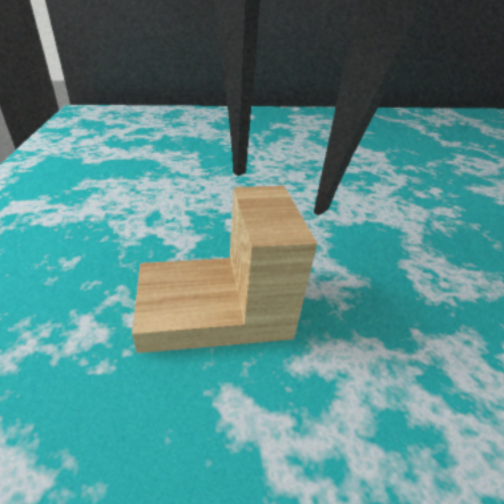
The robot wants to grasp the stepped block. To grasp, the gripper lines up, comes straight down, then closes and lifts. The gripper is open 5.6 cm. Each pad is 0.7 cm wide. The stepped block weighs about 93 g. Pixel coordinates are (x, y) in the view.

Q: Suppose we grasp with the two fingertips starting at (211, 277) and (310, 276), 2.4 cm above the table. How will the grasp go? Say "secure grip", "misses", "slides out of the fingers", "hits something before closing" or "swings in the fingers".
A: secure grip
